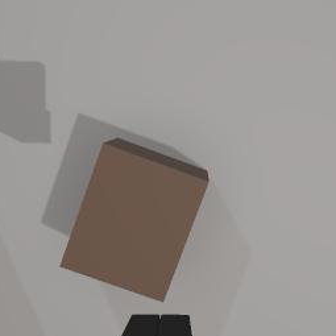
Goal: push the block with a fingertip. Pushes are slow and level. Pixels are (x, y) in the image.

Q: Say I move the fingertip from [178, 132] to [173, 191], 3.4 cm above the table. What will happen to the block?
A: It slides, and turns clockwise by about 10° (seen from above).
